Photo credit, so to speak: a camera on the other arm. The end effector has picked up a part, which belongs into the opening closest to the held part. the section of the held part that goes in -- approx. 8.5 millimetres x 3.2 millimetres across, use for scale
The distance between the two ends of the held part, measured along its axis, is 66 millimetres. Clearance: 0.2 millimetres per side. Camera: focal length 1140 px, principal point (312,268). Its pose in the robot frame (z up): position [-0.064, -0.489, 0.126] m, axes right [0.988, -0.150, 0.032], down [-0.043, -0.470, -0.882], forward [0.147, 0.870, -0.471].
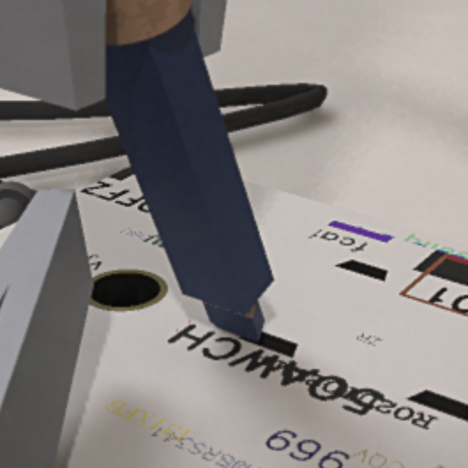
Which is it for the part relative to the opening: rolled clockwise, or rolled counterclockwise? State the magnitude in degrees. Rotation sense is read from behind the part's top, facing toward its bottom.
Clockwise, 3°
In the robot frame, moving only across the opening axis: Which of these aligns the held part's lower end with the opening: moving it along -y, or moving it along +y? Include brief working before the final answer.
Move right ≈ 4.0 mm, along [0.99, -0.11, 0.00]
Move farther from the camera ≈ -2.4 mm, along [0.11, 0.99, 0.00]
y: 4.0 × -0.11 + -2.4 × 0.99 = -2.8 mm
=> -y
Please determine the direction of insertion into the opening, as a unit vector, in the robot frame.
[0.00, 0.00, -1.00]
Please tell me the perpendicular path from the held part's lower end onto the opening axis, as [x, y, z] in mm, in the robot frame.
[3.7, -2.8, 0.0]
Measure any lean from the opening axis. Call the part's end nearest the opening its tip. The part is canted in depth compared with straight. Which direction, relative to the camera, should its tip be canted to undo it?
Toward the camera
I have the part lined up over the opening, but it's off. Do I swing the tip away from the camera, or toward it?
Toward the camera.
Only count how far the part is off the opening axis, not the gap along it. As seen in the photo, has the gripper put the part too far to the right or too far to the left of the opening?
It has put it too far to the left.
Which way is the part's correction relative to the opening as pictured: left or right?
Right
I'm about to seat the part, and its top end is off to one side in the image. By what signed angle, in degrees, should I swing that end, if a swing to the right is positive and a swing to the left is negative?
14°
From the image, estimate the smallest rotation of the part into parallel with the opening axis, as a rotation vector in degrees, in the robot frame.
[-13, 16, 0]
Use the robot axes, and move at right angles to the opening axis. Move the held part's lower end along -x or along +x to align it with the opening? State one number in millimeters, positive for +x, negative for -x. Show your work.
Move right ≈ 4.0 mm, along [0.99, -0.11, 0.00]
Move farther from the camera ≈ -2.4 mm, along [0.11, 0.99, 0.00]
x: 4.0 × 0.99 + -2.4 × 0.11 = 3.7 mm
=> +3.7
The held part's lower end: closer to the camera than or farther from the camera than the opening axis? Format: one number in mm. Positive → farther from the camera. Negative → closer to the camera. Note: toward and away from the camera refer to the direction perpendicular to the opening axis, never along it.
+2.4
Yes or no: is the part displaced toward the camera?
No
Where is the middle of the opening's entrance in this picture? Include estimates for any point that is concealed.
(271,342)
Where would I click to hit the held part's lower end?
(243,328)
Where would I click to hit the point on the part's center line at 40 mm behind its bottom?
(158,92)
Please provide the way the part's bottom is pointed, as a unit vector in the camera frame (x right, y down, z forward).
[0.20, 0.71, 0.67]
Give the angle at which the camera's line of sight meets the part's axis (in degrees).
46°
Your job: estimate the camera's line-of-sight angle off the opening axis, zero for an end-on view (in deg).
58°
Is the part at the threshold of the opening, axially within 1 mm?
Yes
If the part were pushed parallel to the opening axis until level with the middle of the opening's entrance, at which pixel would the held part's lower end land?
(243,333)
